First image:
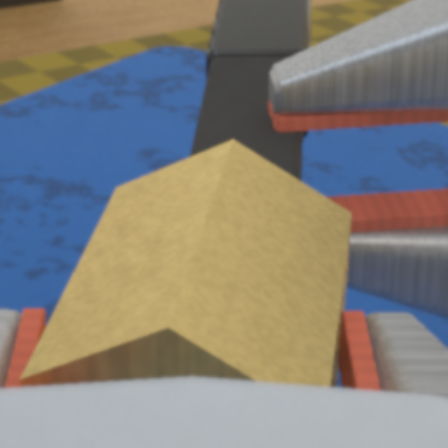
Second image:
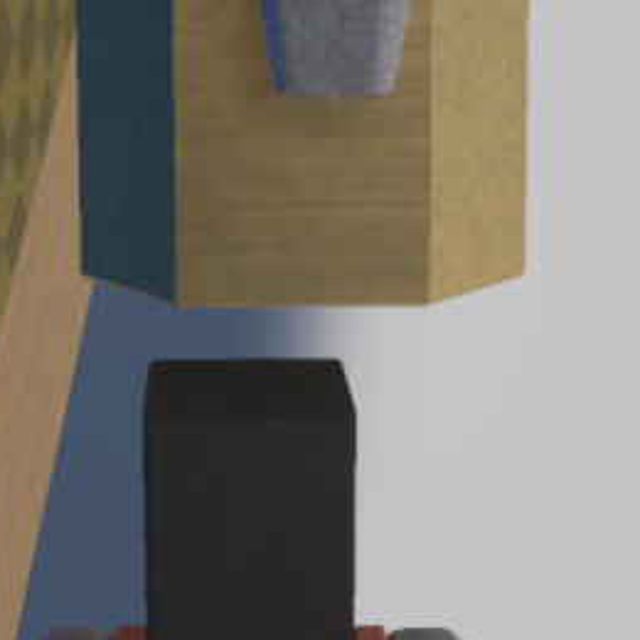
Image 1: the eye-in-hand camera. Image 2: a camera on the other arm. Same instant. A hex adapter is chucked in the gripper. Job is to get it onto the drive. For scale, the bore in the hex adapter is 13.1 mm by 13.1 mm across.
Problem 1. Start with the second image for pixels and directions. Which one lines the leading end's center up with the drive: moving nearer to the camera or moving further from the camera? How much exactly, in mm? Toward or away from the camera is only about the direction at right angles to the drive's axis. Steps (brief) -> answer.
The second image: leading end at (301, 277), drive at (247, 386)
The first image: leading end at (231, 255), drive at (239, 245)
Let g be the gap along the axis, d the offset away from the second image's camera, and s the offset to the right in the second image
s ≈ 3.4 mm
In the second image it looks 6.7 mm out along the axis: 0.96 g + 0.29 d - 0.01 s = 6.7
In the first image it looks -0.8 mm across the axis (right is positive): -1.0 d - 0.09 s = -0.8
Solving: g = 6.9 mm, d = 0.5 mm
So: 0.5 mm nearer
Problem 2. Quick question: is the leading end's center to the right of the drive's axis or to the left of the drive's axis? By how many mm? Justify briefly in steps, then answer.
Leading end at (301, 277), drive at (247, 386)
Gap along the axis ≈ 6.9 mm
Pushed straight on, it lands at (301, 384)
Its miss has a component of 54.3 px to the right
Scale that way ≈ 15.97 px/mm
Offset = 54.3 / 15.97 = 3.4 mm
So: 3.4 mm right
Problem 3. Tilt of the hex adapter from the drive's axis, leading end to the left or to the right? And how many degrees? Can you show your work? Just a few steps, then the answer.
Leading end at (301, 277)
10 mm back along its center line: (301, 115)
If it were straight, that would be at (302, 116)
The difference has a component of 0.5 px to the left
At about 16.44 px/mm, that's 0.5 / 16.44 = 0.0 mm
Its tail end leans asin(0.0 / 10) = 0° that way
So: 0°
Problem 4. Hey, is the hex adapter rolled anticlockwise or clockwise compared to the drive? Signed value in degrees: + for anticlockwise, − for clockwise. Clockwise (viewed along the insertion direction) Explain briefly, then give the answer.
Across its leading end, its midline runs from (94, 278) to (511, 276)
Matched to the drive, that would run from (93, 279) to (509, 275)
So it's rolled about 3° clockwise
So: -3
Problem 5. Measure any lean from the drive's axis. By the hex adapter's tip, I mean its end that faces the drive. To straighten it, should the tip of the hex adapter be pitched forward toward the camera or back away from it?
The tip should be pitched back away from the camera.
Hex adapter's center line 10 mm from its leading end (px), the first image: (213, 315)
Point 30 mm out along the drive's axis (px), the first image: (216, 445)
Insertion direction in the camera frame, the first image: [0.11, -0.40, 0.91]
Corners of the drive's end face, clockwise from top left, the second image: (149, 359), (340, 357), (358, 417), (141, 420)
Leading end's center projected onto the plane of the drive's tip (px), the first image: (235, 219)
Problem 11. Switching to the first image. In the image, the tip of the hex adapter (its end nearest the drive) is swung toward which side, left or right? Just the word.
right
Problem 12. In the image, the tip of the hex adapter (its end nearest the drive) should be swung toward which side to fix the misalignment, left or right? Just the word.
left
